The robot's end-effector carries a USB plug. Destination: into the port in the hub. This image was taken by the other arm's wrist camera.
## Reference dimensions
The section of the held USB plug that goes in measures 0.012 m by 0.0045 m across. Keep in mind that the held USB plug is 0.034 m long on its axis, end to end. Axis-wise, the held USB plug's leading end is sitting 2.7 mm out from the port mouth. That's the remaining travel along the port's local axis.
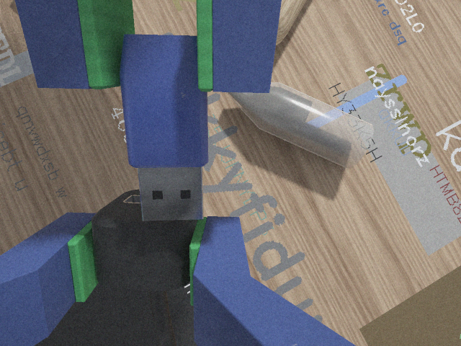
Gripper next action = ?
Swing the USB plug's rear end 5 degrees away from the camera, pivoting on its tip. Turn it 10 degrees clockwise, as seen from its rear end. Shift the USB plug 4.9 mm left and 18.6 mm away from the camera. Then slide it straight in.

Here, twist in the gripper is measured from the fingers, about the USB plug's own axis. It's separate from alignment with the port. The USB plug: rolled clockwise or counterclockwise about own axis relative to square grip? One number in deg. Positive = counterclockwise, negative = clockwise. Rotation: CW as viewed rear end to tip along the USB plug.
10

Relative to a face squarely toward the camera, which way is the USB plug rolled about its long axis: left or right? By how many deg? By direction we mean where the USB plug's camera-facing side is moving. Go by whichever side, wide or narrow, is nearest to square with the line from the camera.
Left, 7 degrees
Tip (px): [174, 215]
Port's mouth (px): [151, 200]
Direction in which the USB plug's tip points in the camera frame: [-0.01, 0.94, 0.33]
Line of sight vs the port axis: 71 degrees
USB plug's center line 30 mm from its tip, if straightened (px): [170, 61]
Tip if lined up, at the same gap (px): [151, 189]
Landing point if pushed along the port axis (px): [174, 228]
